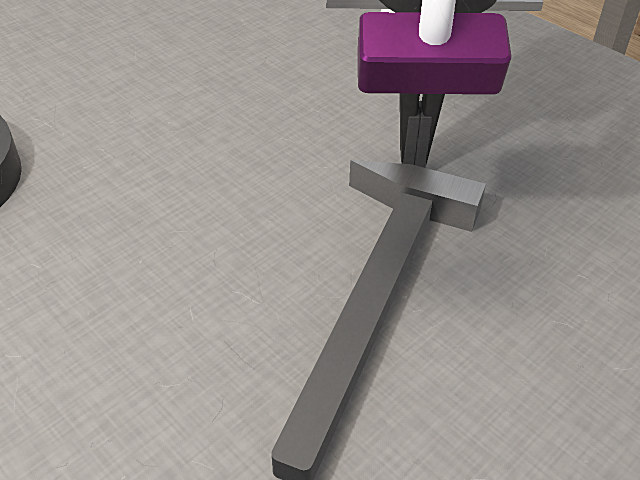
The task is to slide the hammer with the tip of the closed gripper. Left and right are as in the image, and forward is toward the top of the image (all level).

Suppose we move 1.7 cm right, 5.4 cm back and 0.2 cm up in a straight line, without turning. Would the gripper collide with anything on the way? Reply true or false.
true
